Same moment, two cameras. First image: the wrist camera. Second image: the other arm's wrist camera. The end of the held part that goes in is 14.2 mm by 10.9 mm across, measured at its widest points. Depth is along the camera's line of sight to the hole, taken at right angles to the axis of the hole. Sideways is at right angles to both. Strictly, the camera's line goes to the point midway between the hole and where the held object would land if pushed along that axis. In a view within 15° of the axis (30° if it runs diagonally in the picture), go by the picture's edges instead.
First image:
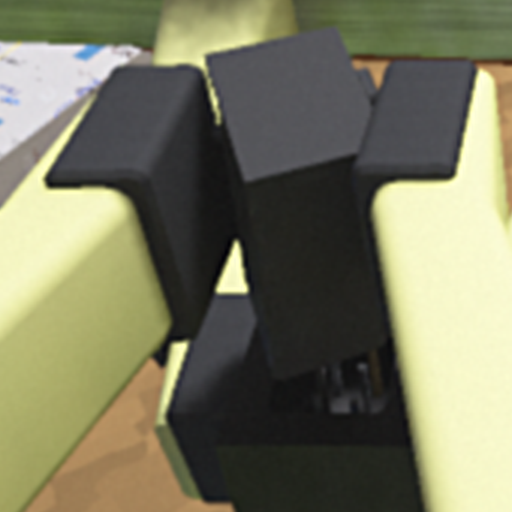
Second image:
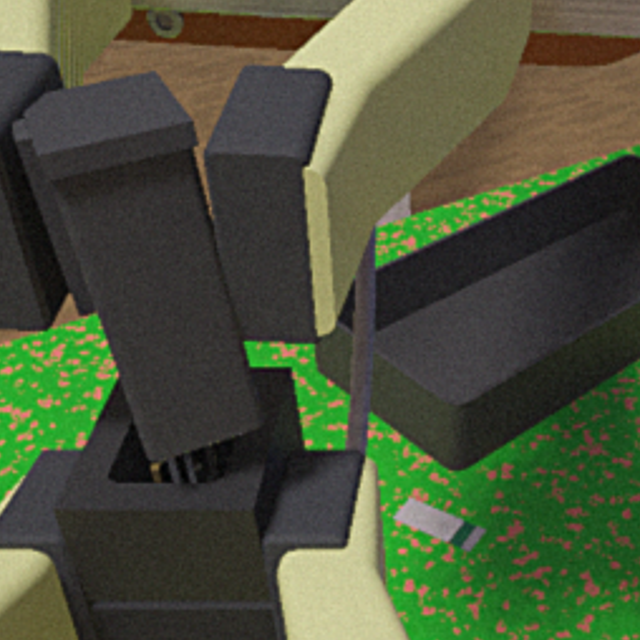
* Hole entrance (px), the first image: (340, 351)
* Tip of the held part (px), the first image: (314, 308)
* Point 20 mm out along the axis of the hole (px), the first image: (317, 211)
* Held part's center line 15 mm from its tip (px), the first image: (304, 210)
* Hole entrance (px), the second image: (182, 432)
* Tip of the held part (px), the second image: (194, 408)
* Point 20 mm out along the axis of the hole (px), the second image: (136, 261)
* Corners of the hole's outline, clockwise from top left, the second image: (146, 387), (252, 387), (222, 482), (104, 482)
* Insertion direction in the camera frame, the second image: [0.00, 0.78, 0.62]
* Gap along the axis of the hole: 5 mm
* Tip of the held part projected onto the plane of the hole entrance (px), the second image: (202, 443)
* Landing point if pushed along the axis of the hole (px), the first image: (319, 337)

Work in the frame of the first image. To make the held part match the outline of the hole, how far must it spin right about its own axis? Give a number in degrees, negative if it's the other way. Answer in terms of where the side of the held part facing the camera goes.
-27

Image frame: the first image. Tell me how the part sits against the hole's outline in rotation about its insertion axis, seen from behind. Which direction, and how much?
Counterclockwise, 27 degrees

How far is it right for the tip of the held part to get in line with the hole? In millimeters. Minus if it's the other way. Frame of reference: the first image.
2

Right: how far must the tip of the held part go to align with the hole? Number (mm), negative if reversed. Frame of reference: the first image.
2

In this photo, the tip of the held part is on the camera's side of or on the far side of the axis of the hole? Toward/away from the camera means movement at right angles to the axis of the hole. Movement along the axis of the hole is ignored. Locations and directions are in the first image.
Far side

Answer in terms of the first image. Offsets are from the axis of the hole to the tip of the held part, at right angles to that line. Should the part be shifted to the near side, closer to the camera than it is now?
Yes

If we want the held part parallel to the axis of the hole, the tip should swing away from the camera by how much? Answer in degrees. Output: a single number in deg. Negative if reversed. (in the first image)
-5

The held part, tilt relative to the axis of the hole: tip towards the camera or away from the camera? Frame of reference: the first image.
Away

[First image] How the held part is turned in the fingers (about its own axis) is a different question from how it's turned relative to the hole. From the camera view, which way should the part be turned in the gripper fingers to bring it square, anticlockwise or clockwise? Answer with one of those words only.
clockwise

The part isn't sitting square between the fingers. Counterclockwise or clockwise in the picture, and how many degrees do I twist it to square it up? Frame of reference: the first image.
Clockwise, 26°

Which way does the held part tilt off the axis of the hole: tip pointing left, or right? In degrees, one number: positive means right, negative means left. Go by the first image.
-3

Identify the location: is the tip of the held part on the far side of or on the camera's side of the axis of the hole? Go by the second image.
Camera's side

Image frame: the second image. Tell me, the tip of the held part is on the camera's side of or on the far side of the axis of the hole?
Camera's side
